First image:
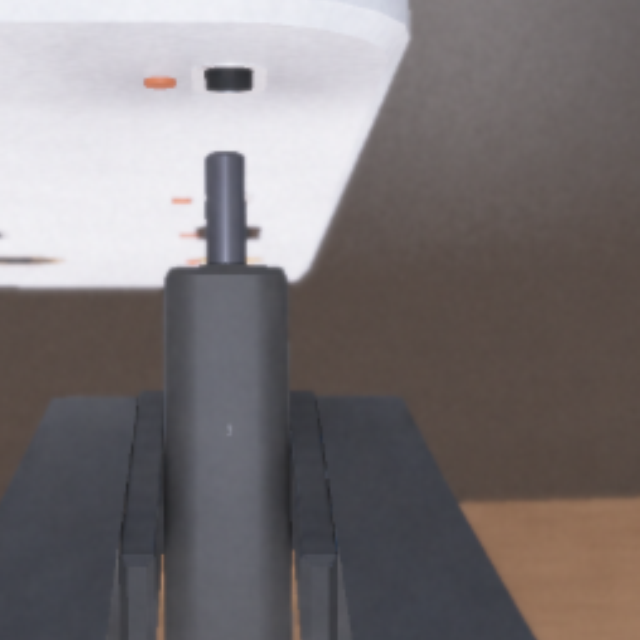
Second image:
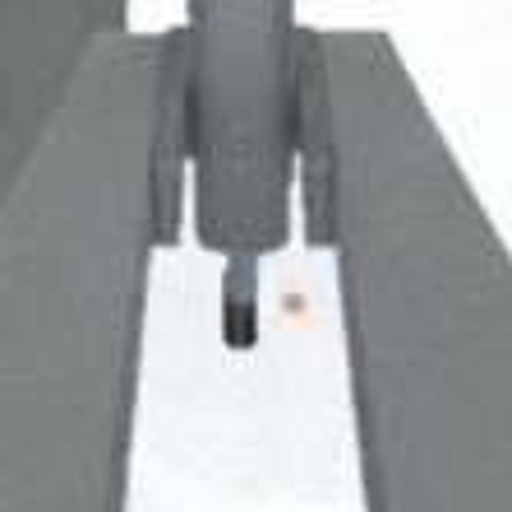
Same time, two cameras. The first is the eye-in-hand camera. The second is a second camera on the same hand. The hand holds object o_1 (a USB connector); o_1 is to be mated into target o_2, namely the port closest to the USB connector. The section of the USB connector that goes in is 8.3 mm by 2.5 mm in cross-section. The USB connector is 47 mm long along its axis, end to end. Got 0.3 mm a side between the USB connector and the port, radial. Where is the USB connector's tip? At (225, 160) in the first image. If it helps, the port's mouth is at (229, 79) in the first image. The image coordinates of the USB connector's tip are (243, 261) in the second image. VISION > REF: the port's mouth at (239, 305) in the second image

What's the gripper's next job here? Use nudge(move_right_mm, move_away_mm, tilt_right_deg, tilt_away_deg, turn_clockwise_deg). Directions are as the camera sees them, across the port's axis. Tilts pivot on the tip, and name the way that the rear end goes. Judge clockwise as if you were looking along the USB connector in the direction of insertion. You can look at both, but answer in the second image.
nudge(-0.3, 0.0, 0, 0, 0)

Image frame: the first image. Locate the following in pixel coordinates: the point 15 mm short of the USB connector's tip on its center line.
(227, 405)

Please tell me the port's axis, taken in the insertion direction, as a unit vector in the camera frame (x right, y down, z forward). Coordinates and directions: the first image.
[0.00, -0.98, 0.19]

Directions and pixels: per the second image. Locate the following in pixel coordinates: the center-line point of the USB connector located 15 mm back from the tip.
(242, 122)

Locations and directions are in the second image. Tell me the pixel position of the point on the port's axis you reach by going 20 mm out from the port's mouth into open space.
(238, 123)

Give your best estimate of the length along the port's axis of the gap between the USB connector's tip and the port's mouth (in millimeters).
5.2

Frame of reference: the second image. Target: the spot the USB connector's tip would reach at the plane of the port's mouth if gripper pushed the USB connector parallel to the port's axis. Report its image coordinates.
(243, 305)

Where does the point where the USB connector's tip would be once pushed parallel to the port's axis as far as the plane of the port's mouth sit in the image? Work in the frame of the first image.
(224, 79)
